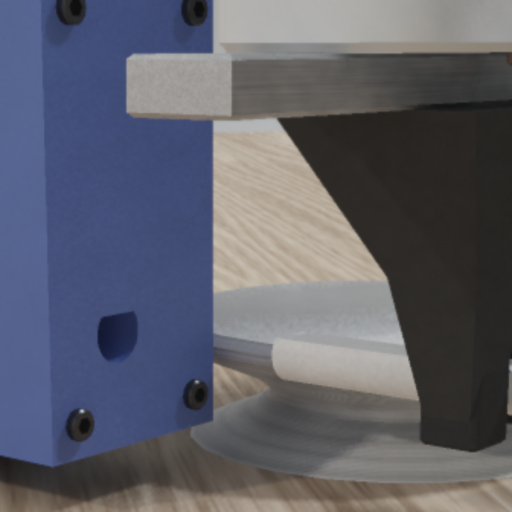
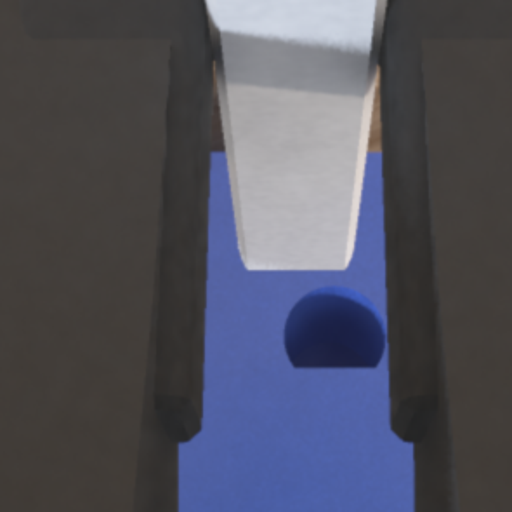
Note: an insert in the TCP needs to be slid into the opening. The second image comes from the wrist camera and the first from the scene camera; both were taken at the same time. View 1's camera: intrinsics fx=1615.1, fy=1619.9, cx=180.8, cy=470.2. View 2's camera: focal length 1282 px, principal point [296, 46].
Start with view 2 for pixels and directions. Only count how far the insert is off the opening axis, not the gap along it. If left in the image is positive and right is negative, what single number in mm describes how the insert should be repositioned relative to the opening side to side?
-3.6 mm

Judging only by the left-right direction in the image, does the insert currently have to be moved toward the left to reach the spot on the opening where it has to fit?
No
